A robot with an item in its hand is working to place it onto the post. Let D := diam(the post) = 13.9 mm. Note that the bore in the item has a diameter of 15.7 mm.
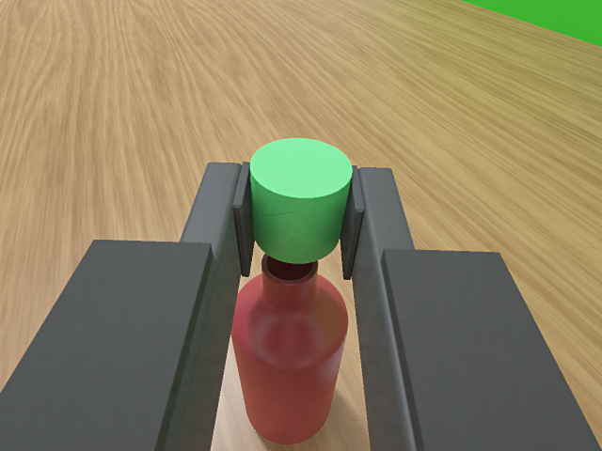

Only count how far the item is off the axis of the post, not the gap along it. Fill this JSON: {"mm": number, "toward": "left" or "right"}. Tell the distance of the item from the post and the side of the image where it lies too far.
{"mm": 1.5, "toward": "right"}
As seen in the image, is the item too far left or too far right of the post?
Too far right
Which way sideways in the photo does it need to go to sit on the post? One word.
left
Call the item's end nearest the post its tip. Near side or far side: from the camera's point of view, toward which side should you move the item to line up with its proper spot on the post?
Near side
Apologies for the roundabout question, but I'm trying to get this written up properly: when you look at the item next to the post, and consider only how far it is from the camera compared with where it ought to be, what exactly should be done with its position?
Move it closer to the camera
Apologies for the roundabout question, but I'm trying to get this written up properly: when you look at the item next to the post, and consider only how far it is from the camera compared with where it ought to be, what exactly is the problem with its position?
It's too far from the camera
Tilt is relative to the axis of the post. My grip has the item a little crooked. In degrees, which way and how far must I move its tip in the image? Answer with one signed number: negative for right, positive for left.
-2°
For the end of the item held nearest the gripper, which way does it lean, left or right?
right
